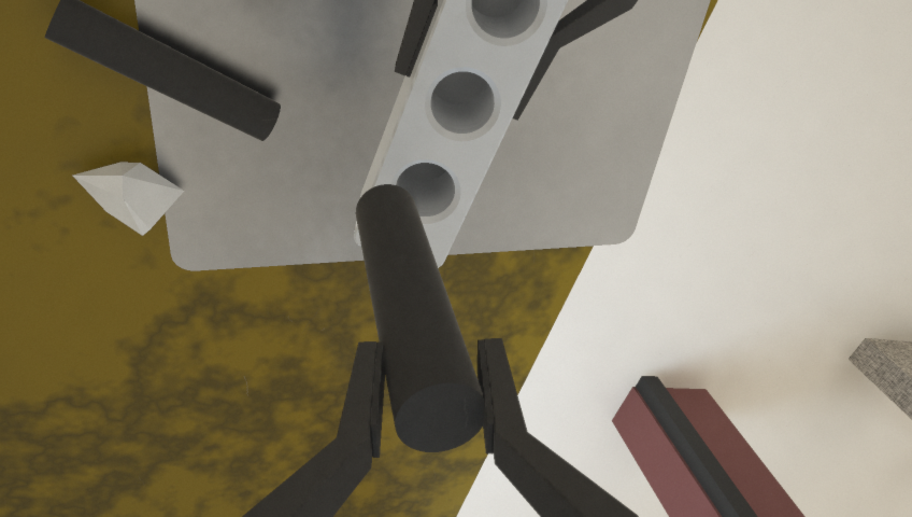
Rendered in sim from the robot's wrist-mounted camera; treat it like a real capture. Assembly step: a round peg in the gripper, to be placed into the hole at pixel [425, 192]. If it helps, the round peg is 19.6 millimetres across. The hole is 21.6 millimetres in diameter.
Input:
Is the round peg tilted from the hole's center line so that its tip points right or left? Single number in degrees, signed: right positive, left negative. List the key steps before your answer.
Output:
Tip at (386,211)
50 mm back along its center line: (409,299)
If it were straight, that would be at (377,301)
The difference has a component of 32.1 px right
At about 3.85 px/mm, that's 32.1 / 3.85 = 8.3 mm
Its back end leans asin(8.3 / 50) = 10° that way, so its tip points left
Answer: -10
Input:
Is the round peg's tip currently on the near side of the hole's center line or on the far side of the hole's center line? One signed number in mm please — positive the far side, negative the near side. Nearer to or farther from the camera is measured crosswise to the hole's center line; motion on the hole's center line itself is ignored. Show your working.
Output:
Tip at (386,211), hole at (425,192)
Gap along the axis ≈ 24.5 mm
Pushed straight in, it lands at (389,179)
Its miss has a component of 11.3 px to the near side
Scale that way ≈ 2.55 px/mm
Offset = 11.3 / 2.55 = 4.4 mm
Answer: -4.4
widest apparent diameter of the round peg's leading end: 60 px
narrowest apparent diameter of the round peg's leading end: 53 px
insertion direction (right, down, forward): [-0.05, -0.52, 0.85]
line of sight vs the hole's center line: 26°
